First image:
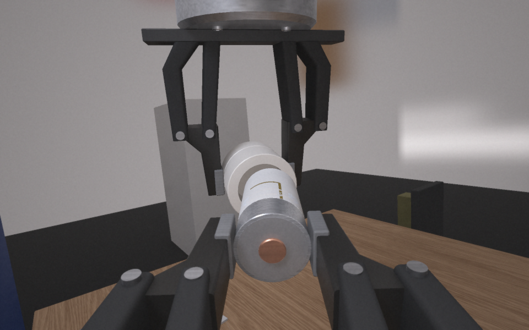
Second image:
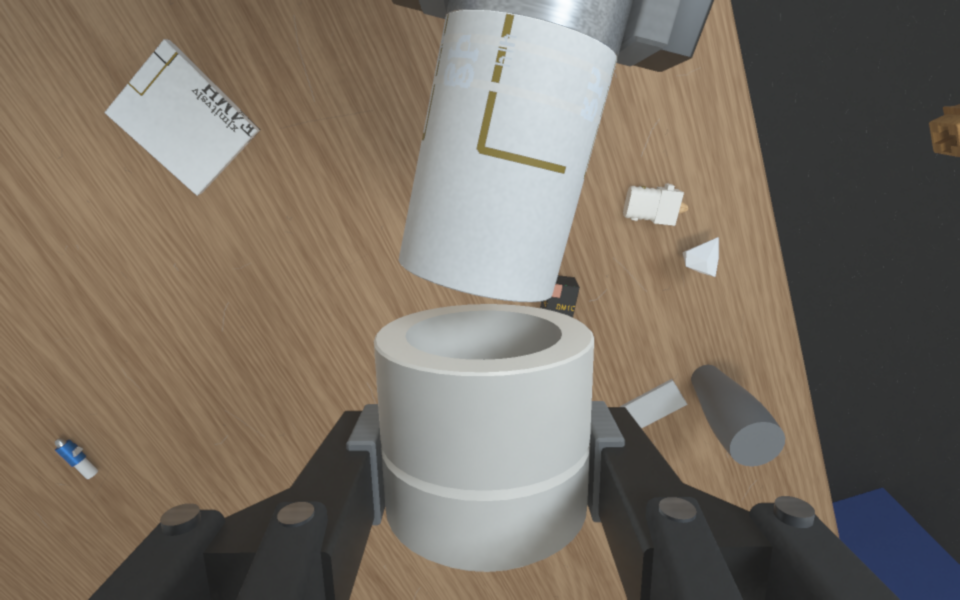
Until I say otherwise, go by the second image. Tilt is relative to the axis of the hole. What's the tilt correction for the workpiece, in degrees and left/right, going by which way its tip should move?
14° right
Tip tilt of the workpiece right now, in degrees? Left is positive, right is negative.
+14°
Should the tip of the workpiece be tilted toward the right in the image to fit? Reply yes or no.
yes
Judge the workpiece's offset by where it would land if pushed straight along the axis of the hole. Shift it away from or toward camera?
Away
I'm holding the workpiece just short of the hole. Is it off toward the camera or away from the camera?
It's off toward the camera.
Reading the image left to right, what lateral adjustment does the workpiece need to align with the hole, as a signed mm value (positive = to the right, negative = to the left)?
+1.2 mm
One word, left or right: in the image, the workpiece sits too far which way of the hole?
left
